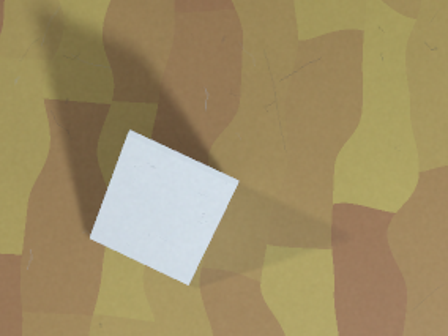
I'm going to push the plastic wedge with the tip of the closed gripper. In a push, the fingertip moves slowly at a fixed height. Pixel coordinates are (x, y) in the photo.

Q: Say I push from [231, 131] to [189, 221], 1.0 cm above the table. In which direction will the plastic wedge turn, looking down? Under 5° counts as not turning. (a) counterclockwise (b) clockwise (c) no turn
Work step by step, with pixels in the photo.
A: In the photo, it goes mostly down.
The center of mass is at [168, 196].
The push's line passes right of the center of mass.
Pushing down, right of the center of mass, turns it clockwise.
Answer: b
